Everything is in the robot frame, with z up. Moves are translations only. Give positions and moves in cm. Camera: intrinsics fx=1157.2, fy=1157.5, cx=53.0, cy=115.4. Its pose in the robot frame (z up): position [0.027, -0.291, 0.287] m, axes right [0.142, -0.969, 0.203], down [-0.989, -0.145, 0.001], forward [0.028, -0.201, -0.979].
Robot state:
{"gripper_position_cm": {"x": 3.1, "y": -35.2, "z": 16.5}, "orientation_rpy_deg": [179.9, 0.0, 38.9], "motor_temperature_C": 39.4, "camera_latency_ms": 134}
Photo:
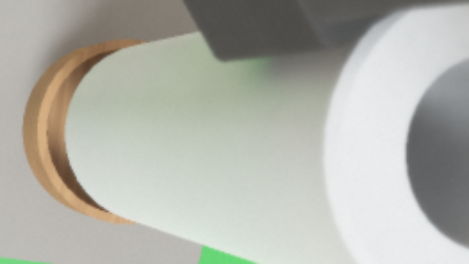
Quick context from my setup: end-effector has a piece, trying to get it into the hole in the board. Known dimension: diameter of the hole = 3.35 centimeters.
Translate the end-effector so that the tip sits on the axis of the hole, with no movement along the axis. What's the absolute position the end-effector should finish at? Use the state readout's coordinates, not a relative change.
{"x": 3.1, "y": -35.2, "z": 16.5}
